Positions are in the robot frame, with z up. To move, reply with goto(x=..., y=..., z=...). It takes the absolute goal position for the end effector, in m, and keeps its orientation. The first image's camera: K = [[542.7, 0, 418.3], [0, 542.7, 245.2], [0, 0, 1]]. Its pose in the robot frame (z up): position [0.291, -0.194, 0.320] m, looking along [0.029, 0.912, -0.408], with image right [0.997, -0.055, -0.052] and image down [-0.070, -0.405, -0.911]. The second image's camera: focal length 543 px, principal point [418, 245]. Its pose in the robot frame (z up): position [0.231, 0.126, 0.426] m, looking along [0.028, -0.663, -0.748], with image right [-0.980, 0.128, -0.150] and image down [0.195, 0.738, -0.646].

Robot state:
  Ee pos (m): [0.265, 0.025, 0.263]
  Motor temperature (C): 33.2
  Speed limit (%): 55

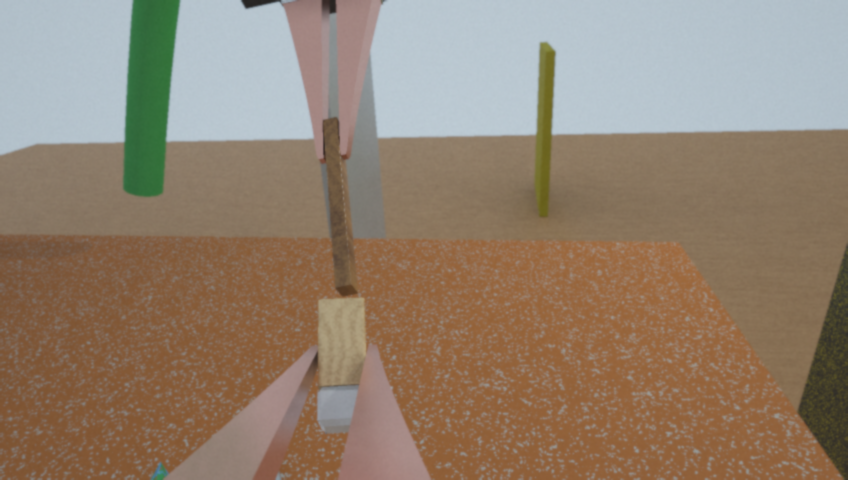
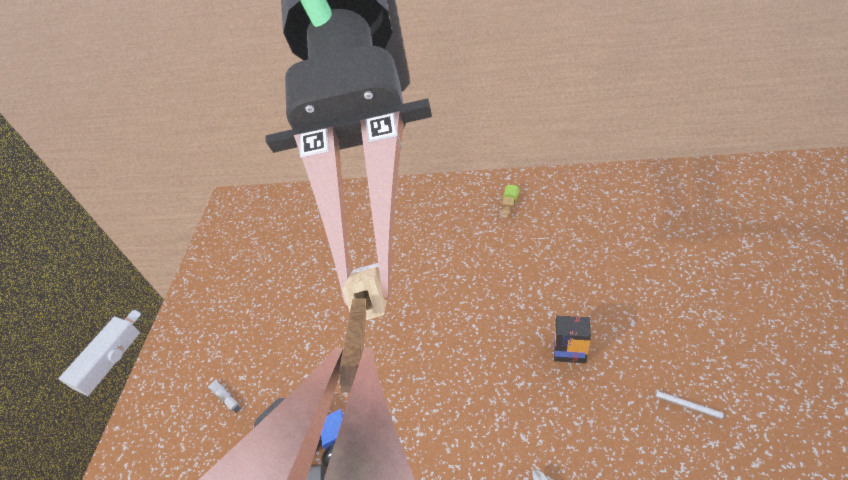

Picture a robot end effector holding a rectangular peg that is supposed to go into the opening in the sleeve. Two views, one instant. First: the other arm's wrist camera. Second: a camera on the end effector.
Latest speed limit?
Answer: 55%

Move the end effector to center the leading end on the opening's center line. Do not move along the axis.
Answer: goto(x=0.263, y=0.024, z=0.264)
